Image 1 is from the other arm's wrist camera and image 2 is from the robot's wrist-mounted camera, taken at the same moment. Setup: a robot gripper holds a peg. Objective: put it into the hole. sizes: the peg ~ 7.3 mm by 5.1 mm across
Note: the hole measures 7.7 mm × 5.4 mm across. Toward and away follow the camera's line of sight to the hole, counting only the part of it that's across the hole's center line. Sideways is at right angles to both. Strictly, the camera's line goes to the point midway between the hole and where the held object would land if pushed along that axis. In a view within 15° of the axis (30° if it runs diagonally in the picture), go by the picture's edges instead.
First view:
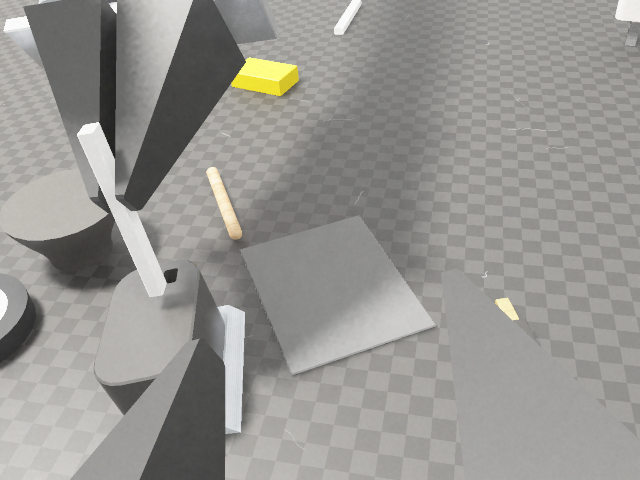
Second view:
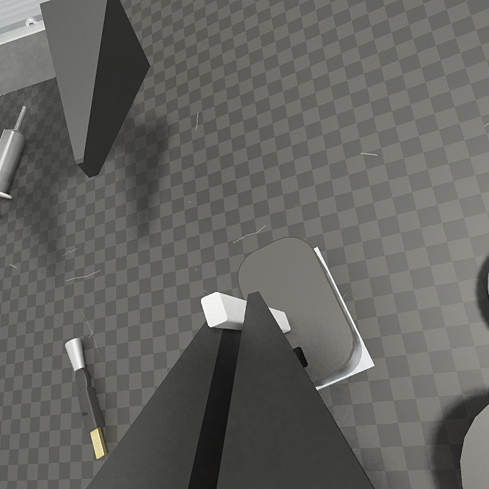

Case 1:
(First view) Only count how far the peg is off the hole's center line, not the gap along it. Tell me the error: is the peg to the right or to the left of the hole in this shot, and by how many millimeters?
To the left, 6.0 millimeters
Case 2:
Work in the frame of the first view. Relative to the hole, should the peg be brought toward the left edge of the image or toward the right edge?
It should be brought toward the right edge.
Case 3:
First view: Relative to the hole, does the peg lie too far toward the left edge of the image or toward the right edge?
It lies too far toward the left edge.
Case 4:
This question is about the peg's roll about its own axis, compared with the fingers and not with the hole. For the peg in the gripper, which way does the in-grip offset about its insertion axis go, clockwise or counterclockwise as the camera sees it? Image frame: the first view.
counterclockwise
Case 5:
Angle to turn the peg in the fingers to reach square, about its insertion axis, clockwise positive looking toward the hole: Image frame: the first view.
+8°
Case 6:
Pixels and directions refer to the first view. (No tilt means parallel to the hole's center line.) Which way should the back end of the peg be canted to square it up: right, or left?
It should be canted left.
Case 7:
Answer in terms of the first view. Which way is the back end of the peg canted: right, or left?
It's canted right.
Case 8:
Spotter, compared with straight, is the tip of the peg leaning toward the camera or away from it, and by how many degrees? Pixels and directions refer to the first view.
Toward the camera, 4°
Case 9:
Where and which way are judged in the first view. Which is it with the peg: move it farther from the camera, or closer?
Move it farther from the camera, 11.5 mm.
